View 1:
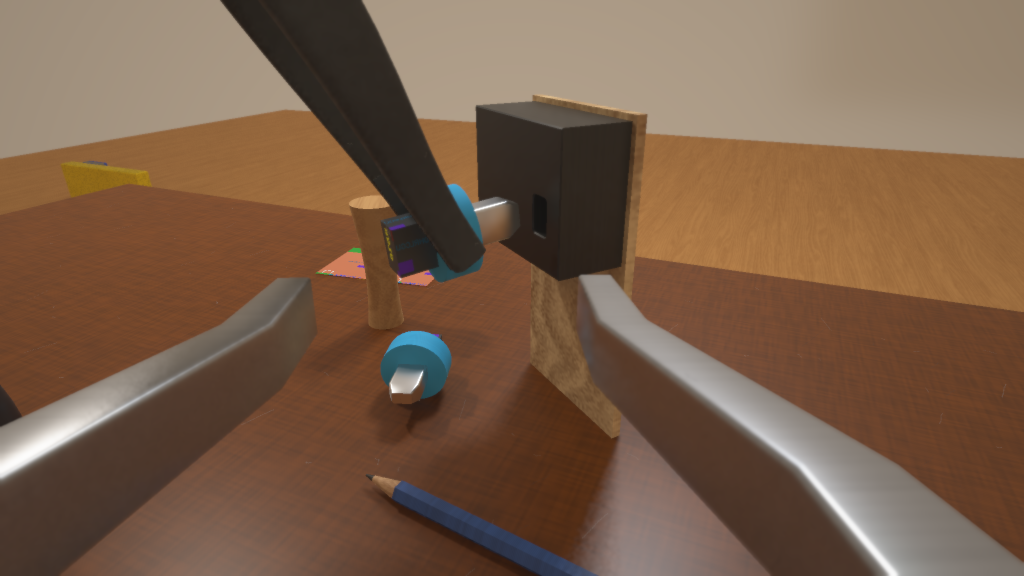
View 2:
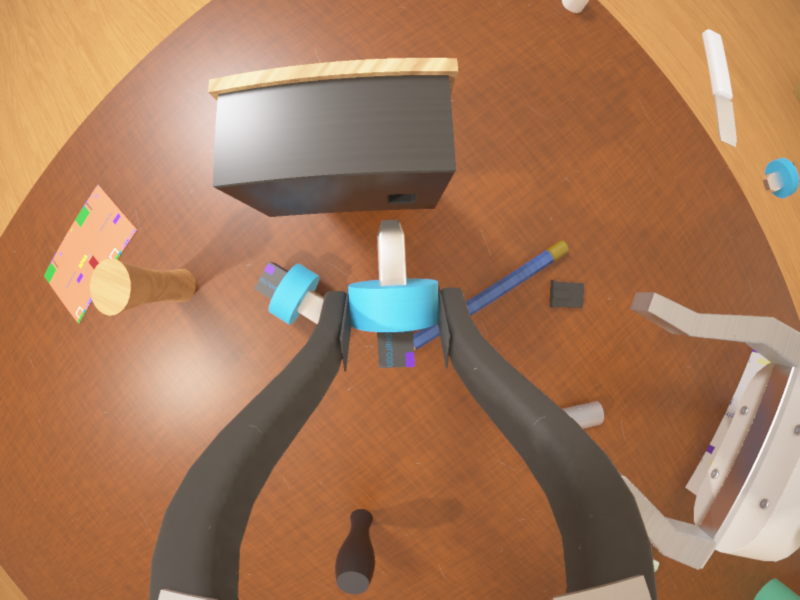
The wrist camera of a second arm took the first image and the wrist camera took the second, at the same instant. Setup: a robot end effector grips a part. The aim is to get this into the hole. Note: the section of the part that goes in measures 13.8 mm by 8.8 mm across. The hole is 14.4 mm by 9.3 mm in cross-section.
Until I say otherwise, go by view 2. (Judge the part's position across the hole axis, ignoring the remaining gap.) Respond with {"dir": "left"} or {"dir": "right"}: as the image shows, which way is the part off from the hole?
{"dir": "left"}
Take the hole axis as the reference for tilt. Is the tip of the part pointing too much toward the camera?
Yes
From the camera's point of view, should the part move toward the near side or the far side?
Toward the far side.
